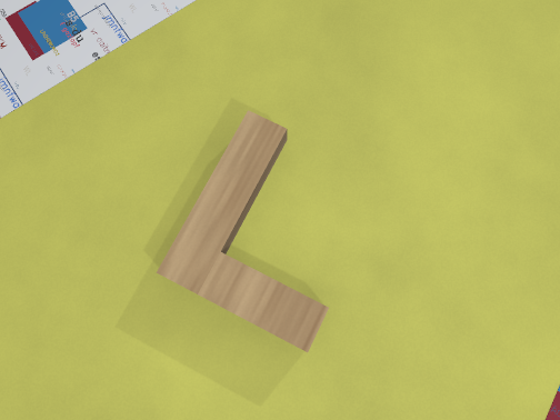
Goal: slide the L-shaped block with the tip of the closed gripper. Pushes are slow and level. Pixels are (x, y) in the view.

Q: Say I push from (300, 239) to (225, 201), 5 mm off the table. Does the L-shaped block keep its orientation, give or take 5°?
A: No
